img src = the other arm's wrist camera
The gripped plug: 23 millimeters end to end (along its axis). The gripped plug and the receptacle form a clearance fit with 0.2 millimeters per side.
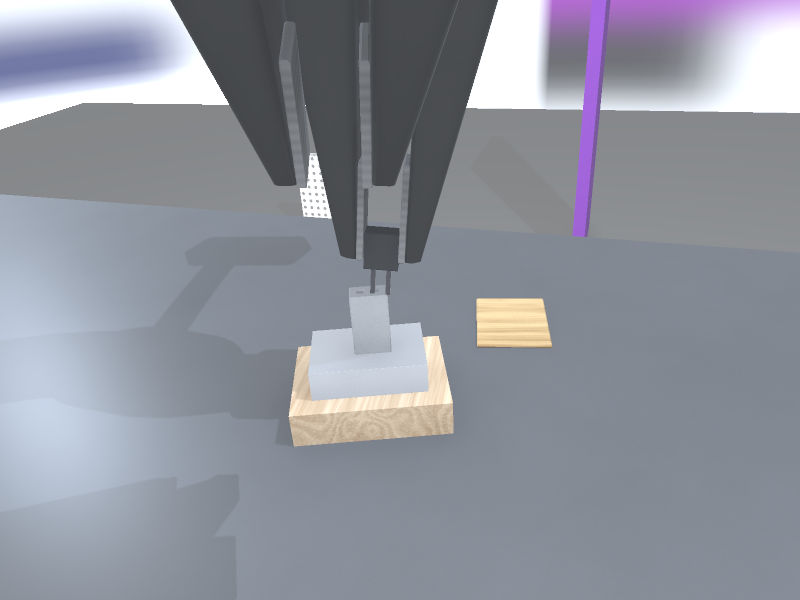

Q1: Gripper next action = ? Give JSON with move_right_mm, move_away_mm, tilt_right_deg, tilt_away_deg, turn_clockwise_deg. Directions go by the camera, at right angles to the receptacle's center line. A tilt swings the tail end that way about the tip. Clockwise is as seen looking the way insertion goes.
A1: {"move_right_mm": -4.1, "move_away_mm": 4.7, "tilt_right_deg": -6, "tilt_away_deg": 1, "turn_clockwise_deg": -8}
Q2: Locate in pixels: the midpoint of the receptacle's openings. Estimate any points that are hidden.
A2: (367, 291)
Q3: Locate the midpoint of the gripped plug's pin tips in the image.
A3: (380, 293)
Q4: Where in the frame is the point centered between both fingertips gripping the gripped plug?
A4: (381, 254)
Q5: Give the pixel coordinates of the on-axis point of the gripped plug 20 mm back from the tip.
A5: (382, 238)
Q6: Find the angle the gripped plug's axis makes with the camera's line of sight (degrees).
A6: 61 deg
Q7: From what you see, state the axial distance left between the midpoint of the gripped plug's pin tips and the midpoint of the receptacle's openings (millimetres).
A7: 1.4 mm
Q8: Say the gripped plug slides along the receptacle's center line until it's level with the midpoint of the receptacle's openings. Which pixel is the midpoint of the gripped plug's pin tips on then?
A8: (380, 296)
